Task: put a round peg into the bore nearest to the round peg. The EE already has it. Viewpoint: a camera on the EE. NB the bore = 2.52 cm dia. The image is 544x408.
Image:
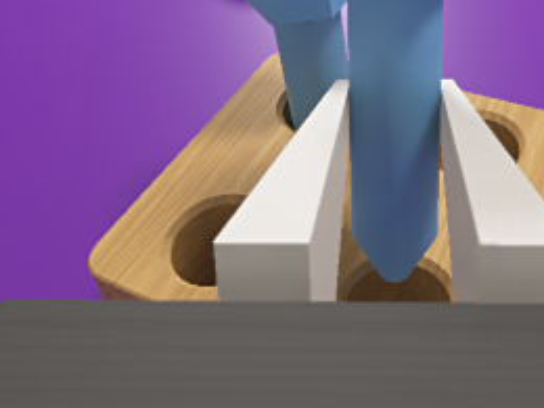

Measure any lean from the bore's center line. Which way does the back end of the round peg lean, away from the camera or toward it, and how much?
Away from the camera, 15 degrees.

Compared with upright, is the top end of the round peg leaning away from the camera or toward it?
away

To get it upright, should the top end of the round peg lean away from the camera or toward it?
toward

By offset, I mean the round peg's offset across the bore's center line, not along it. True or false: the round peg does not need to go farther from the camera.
True

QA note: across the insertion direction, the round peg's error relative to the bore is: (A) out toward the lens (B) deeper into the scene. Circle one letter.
B

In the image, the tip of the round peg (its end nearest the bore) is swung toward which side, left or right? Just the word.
left
